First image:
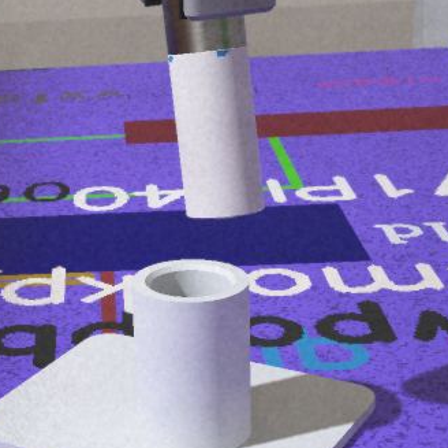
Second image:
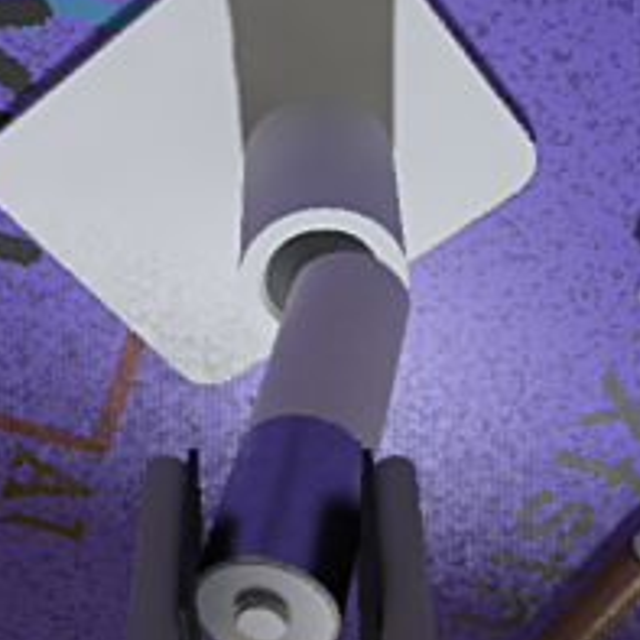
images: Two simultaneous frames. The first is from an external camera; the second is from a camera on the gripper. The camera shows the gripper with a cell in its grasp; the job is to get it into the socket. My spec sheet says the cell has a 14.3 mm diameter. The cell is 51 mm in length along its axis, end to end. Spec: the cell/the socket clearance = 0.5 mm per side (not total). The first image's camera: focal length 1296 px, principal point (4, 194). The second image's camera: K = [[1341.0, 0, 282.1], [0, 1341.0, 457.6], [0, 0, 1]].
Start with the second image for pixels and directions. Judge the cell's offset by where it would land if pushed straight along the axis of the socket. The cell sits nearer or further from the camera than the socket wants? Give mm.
Nearer, 6.0 mm.

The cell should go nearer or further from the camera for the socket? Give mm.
Further, 6.0 mm.

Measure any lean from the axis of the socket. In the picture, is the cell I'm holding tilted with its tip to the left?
No

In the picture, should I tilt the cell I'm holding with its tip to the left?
Yes

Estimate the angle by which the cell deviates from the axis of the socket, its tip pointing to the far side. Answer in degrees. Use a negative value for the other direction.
0
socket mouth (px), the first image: (190, 280)
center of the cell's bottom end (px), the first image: (225, 212)
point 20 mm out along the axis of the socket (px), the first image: (187, 177)
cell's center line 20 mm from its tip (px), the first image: (213, 104)
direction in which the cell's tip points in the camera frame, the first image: [0.13, 0.98, 0.12]
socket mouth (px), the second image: (323, 283)
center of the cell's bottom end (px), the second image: (351, 301)
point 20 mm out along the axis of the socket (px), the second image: (327, 378)
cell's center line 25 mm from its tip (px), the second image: (313, 437)
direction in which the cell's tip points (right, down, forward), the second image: [0.20, -0.66, 0.73]
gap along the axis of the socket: 13.2 mm
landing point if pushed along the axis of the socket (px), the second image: (347, 241)
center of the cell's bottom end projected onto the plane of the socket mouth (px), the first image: (227, 279)
